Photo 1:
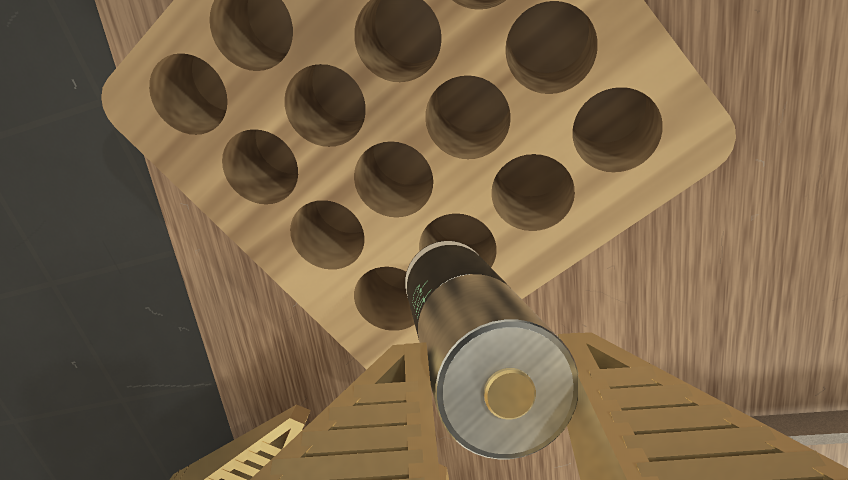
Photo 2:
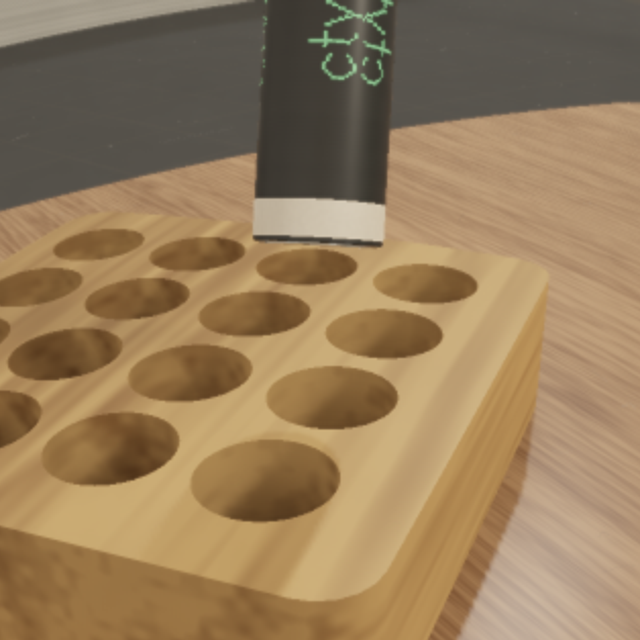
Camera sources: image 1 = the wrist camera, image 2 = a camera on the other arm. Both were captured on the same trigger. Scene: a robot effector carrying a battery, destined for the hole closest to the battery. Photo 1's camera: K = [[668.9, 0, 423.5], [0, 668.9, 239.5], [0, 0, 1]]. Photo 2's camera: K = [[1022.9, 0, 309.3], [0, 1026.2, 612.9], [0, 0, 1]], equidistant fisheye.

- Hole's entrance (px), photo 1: [457, 249]
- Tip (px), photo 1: [446, 281]
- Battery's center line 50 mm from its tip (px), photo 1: [487, 353]
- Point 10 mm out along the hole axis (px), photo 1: [453, 267]
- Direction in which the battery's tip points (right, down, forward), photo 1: [-0.09, -0.15, 0.99]
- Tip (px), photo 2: [317, 244]
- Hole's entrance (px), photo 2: [332, 396]
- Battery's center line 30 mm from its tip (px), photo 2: [329, 37]
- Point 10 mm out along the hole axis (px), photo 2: [331, 335]
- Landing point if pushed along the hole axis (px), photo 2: [320, 387]
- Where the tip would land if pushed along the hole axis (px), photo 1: [456, 237]
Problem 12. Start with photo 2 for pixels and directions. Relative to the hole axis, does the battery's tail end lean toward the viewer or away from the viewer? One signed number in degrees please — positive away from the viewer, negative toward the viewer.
+21
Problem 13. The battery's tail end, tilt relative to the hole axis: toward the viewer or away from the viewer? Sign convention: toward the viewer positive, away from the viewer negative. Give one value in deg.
-21
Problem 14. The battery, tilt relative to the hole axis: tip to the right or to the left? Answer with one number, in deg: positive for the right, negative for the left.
-4
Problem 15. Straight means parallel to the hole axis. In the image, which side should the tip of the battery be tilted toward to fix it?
Right
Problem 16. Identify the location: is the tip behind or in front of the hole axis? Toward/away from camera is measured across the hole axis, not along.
Behind
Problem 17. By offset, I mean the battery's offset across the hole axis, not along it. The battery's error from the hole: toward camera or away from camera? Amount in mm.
Away from camera, 2.8 mm.
